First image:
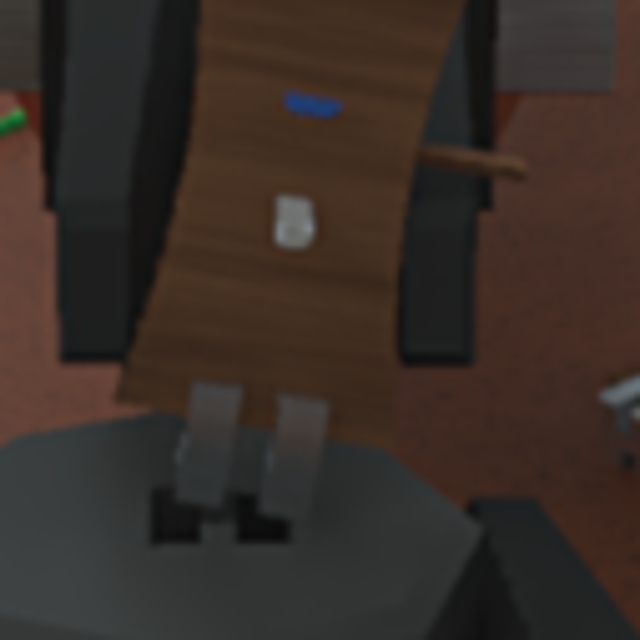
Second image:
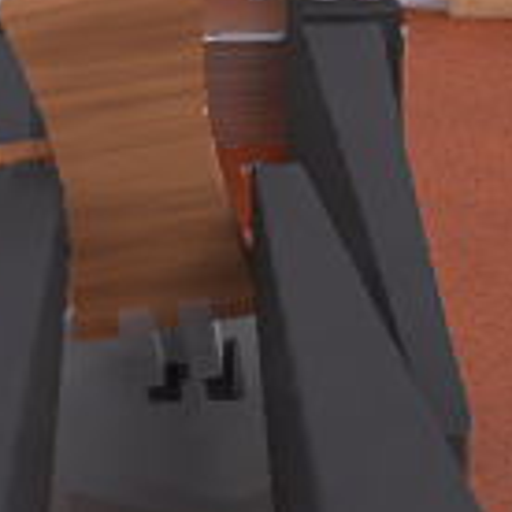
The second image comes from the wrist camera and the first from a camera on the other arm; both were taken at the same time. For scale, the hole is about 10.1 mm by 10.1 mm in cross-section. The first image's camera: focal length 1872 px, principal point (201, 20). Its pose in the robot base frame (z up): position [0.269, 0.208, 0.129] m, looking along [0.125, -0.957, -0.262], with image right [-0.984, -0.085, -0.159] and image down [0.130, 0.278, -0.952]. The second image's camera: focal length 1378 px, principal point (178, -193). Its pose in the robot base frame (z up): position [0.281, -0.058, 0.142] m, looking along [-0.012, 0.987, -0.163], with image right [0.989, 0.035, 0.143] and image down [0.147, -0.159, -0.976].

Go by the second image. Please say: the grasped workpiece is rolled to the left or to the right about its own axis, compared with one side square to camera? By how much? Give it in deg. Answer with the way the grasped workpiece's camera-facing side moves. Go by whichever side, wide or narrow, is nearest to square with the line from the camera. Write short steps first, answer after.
Across its leading end, its midline runs from (135, 360) to (219, 347)
Square to the camera, that would run from (136, 363) to (218, 344)
So it's rolled about 6° to the left
=> 6° left
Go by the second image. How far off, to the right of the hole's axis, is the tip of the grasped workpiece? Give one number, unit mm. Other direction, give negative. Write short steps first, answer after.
Leading end at (177, 353), hole at (193, 368)
Gap along the axis ≈ 2.0 mm
Pushed straight in, it lands at (177, 369)
Its miss has a component of 15.8 px to the left
Scale that way ≈ 9.01 px/mm
Offset = 15.8 / 9.01 = 1.8 mm
=> -1.8
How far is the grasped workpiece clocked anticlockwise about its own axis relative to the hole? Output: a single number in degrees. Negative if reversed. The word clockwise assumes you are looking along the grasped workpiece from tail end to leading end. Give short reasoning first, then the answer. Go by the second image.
Across its leading end, its midline runs from (135, 360) to (219, 347)
Matched to the hole, that would run from (135, 361) to (219, 345)
So it's rolled about 3° clockwise
=> -3
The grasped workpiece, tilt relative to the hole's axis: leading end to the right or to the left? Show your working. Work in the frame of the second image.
Leading end at (177, 353)
30 mm back along its center line: (128, 113)
If it were straight, that would be at (176, 105)
The difference has a component of 47.8 px to the left
At about 9.54 px/mm, that's 47.8 / 9.54 = 5.0 mm
Its tail end leans asin(5.0 / 30) = 10° that way, so its leading end points to the right
=> Right
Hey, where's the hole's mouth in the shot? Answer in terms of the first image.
(218, 510)
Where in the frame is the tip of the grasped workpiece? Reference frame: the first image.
(241, 485)
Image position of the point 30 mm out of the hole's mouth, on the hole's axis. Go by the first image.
(215, 124)
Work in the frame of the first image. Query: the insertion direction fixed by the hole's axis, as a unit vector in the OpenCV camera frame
[0.01, 0.98, 0.19]
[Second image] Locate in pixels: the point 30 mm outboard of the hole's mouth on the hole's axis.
(193, 122)
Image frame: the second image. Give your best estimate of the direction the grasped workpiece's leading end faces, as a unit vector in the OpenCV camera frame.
[0.17, 0.95, 0.28]
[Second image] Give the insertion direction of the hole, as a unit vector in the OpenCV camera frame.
[0.00, 0.97, 0.25]
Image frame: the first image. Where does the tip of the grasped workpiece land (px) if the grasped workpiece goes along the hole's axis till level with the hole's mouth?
(241, 510)
